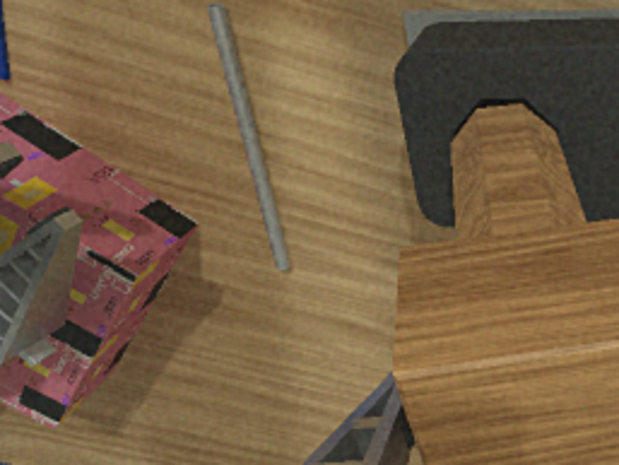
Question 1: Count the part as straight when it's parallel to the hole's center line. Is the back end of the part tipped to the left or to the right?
right
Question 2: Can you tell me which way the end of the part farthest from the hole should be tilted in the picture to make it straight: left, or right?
Left
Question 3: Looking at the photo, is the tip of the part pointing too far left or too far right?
It's pointing too far left.
